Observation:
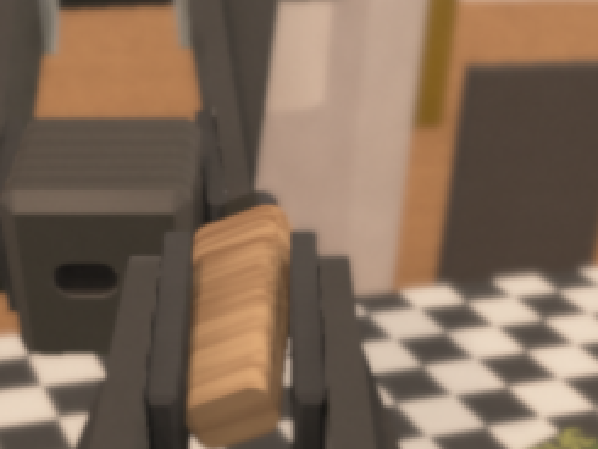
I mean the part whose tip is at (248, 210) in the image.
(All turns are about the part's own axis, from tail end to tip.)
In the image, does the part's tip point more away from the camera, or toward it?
away

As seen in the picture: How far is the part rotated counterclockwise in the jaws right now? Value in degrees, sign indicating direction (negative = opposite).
22

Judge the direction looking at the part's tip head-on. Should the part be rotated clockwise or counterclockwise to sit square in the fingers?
counterclockwise
